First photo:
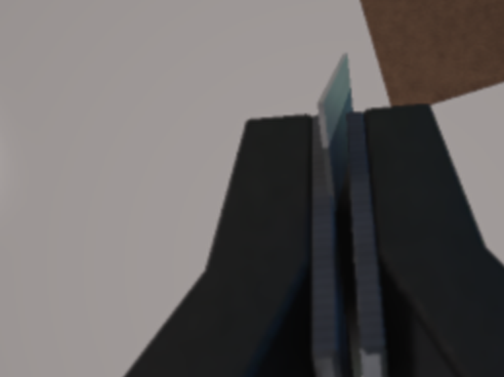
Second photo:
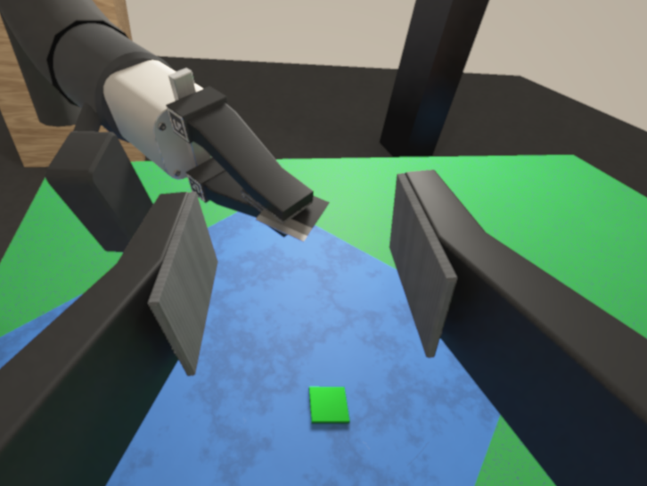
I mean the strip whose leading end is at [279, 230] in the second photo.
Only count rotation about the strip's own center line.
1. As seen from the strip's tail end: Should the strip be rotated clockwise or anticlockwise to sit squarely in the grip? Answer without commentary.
Clockwise
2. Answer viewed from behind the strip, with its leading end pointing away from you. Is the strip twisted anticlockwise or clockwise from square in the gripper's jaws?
Anticlockwise
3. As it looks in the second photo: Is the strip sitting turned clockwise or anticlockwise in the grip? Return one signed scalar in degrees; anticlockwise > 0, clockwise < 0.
-5
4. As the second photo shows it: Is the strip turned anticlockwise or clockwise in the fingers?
Clockwise
